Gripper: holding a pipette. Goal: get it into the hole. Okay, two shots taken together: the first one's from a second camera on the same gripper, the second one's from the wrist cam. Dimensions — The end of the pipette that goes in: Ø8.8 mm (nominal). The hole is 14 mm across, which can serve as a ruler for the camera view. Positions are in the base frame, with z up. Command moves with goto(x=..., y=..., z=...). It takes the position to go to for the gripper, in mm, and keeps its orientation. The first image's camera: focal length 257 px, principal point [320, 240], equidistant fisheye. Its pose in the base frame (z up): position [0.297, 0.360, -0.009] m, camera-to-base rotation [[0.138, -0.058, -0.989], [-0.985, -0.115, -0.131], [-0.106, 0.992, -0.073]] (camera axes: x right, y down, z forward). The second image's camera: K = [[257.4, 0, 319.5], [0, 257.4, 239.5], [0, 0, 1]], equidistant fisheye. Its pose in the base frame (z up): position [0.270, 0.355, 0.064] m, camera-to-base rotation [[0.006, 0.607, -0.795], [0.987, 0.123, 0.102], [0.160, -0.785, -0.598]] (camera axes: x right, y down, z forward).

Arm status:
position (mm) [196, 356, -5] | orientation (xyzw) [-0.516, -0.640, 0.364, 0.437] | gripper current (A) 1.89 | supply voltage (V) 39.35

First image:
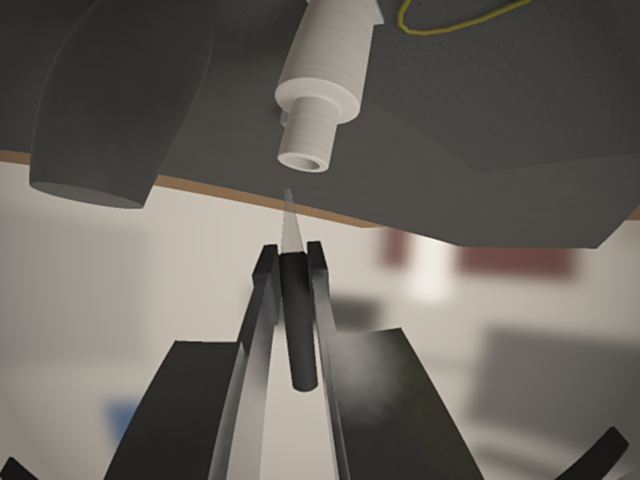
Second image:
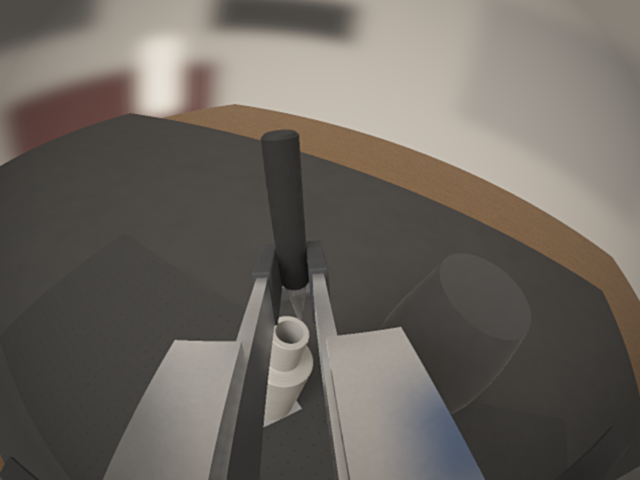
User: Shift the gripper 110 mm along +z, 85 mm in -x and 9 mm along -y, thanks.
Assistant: goto(x=111, y=347, z=105)

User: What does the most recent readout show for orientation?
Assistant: [-0.516, -0.640, 0.364, 0.437]
